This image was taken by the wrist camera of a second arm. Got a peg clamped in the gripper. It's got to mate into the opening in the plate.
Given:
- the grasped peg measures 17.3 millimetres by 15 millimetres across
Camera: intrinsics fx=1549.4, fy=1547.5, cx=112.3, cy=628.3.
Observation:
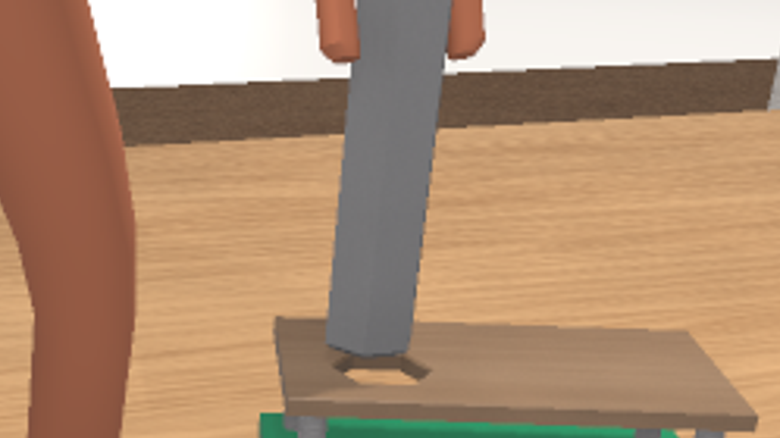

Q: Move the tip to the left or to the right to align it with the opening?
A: right

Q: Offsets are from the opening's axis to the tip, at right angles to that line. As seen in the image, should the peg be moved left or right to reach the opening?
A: Right
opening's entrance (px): [382, 367]
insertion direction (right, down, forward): [-0.02, 0.86, 0.50]
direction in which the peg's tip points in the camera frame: [-0.02, 0.86, 0.50]
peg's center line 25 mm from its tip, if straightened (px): [382, 209]

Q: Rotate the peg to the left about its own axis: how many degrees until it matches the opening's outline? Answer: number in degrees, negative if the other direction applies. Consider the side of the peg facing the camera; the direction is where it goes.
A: 19
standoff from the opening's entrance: 0.003 m

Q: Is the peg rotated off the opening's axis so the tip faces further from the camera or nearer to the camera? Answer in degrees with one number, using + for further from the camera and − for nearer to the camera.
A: 0

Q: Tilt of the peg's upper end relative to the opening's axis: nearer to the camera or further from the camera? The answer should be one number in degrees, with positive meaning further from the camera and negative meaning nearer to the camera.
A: 0
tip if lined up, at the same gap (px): [383, 353]
